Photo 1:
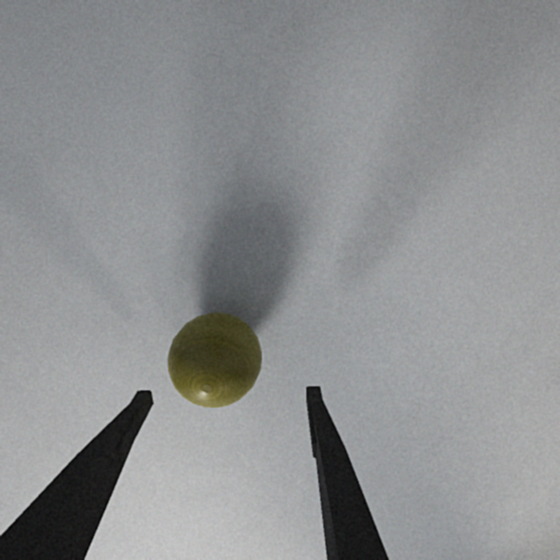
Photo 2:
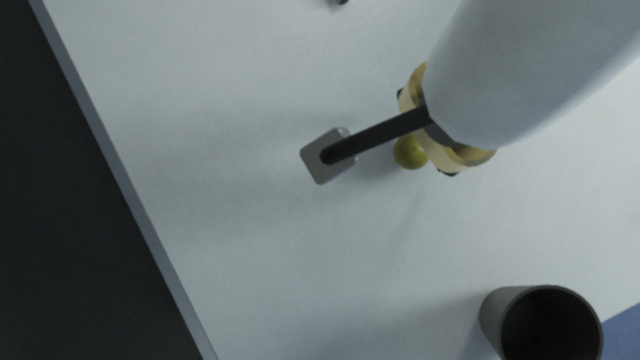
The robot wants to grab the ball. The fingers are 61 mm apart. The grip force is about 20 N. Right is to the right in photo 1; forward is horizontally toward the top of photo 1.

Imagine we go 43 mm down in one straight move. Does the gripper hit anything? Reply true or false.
true
